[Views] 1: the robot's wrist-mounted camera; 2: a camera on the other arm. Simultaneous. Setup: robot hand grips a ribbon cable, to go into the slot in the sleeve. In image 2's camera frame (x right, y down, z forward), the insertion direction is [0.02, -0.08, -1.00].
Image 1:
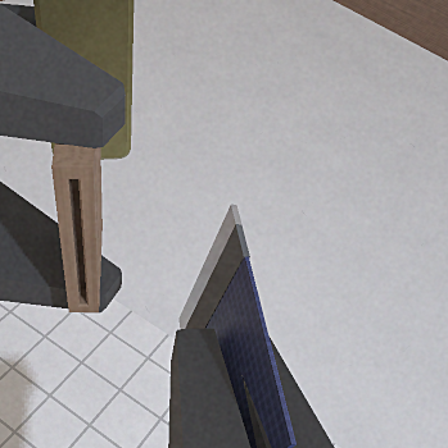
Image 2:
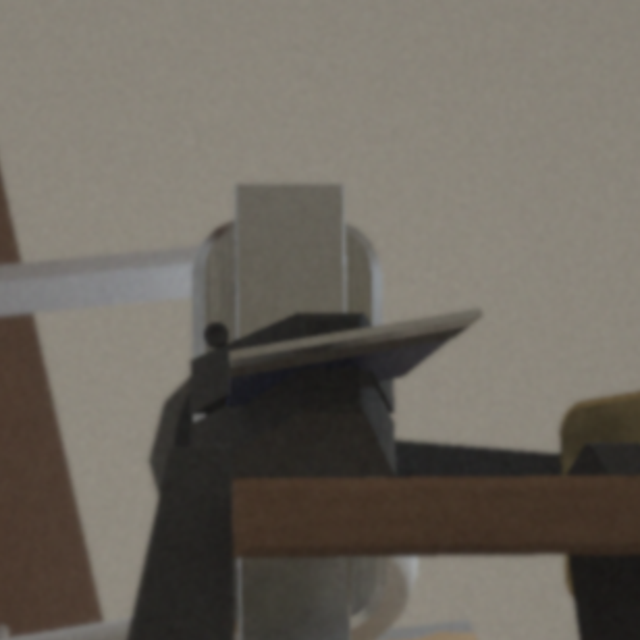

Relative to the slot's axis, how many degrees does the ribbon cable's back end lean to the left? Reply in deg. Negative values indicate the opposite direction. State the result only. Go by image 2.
0
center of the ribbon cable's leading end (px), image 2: (357, 333)
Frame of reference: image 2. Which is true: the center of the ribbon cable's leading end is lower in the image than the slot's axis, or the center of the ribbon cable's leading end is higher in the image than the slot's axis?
higher
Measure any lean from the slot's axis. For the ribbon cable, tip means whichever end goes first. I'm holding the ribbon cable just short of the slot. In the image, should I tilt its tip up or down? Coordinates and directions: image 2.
Up
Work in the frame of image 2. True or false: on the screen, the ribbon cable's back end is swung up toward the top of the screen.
True
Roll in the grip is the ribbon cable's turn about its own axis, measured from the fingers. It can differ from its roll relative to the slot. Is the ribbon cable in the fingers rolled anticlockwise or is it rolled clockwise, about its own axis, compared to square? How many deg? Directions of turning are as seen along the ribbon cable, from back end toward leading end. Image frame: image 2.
clockwise, 10 degrees
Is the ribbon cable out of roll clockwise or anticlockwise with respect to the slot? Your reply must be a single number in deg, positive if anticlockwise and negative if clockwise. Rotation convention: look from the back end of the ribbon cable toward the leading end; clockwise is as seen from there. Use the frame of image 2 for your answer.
-10
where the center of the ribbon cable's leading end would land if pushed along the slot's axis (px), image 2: (358, 330)
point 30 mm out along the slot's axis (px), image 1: (65, 424)
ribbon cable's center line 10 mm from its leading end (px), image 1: (212, 318)
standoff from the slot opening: 1 mm
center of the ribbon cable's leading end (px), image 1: (203, 269)
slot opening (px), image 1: (79, 251)
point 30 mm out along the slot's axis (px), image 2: (343, 536)
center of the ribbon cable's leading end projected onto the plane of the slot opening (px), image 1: (203, 264)
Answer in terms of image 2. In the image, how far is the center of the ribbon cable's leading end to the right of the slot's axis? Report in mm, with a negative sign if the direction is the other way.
-3
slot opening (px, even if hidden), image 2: (387, 528)
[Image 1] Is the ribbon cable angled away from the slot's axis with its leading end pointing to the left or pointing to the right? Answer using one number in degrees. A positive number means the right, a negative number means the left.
-3
